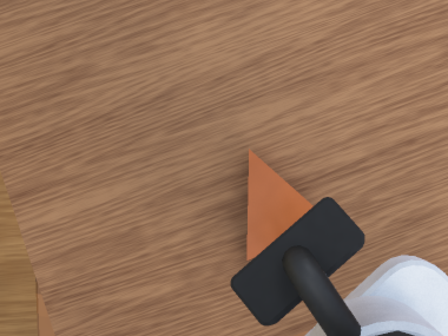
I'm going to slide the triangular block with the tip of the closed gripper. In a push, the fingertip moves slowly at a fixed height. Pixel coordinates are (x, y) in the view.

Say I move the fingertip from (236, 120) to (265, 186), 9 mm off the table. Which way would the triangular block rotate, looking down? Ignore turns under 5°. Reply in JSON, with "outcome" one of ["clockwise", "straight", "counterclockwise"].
{"outcome": "straight"}
